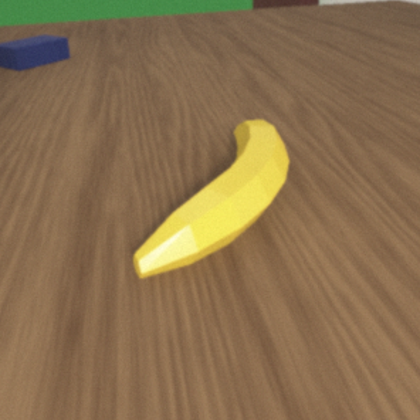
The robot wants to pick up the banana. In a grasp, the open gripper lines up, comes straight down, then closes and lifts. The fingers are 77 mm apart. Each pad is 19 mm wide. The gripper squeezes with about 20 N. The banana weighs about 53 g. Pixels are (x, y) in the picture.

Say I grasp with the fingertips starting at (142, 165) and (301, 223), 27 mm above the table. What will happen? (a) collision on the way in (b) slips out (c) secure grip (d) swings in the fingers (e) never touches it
e
